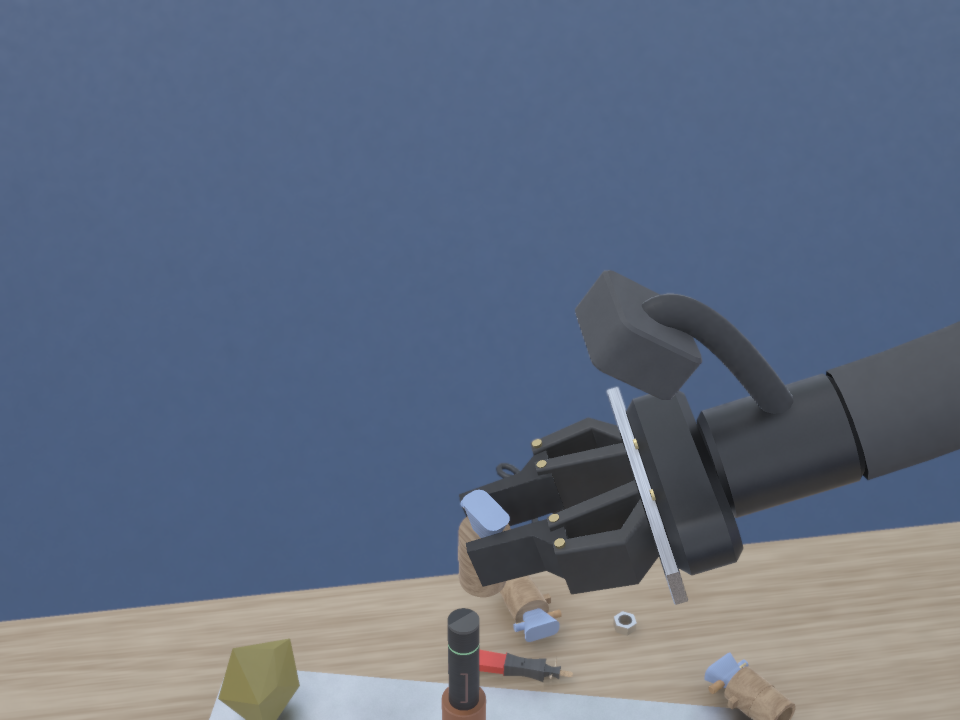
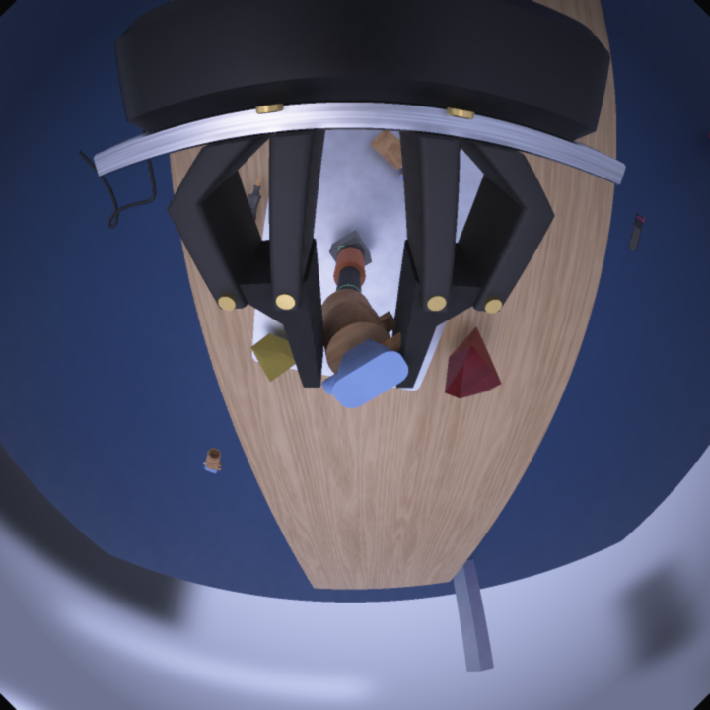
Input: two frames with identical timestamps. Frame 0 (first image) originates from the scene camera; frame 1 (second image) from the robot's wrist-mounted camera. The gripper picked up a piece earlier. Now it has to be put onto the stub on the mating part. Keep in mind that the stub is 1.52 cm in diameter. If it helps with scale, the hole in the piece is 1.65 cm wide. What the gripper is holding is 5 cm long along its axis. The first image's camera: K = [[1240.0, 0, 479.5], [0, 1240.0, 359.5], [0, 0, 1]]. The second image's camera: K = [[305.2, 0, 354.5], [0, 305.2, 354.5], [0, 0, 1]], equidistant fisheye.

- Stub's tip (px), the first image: (463,620)
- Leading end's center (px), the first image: (482,577)
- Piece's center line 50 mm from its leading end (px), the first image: (485,510)
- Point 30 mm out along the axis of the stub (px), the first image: (463,574)
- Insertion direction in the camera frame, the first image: [0.00, 0.82, 0.58]
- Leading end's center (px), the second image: (345,312)
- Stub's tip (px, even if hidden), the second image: (347,307)
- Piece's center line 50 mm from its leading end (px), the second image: (370,381)
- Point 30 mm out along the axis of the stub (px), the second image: (346,334)
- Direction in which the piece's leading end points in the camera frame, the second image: [-0.17, -0.52, 0.84]
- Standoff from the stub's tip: 26.6 mm
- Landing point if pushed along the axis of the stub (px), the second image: (347,291)
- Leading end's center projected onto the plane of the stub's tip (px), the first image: (482,617)
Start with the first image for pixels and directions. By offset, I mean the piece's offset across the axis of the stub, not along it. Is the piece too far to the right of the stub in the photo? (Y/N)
Y
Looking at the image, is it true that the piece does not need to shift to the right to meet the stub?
Yes
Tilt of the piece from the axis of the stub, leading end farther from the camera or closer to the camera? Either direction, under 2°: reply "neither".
Farther
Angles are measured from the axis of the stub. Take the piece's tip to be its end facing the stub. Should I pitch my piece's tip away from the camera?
No.
